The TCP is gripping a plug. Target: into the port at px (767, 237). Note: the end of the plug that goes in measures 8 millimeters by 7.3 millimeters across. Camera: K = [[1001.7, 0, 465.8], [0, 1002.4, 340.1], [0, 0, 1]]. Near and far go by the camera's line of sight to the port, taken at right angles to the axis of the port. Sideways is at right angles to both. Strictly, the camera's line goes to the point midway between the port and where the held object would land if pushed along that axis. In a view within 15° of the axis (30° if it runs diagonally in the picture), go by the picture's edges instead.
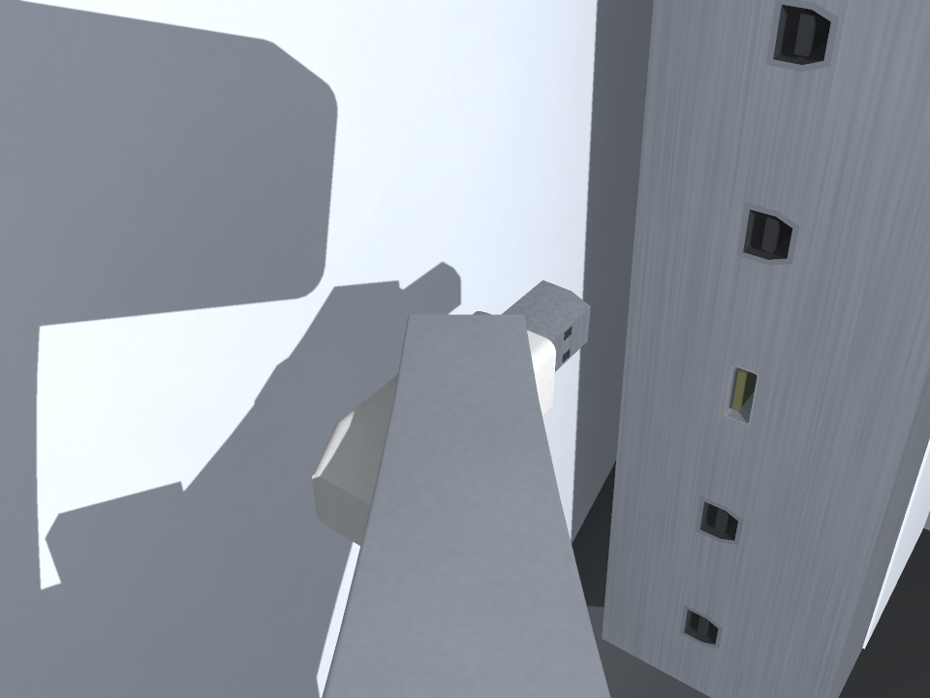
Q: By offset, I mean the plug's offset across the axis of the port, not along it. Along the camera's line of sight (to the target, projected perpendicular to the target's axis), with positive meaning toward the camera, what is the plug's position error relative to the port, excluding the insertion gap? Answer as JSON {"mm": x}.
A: {"mm": 10.7}
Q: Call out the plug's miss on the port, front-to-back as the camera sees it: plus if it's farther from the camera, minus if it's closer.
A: -10.7 mm
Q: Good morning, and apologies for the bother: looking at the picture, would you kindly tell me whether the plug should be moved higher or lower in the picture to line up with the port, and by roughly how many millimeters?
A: Lower, by 13.0 mm
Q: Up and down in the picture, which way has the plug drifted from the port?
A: Up
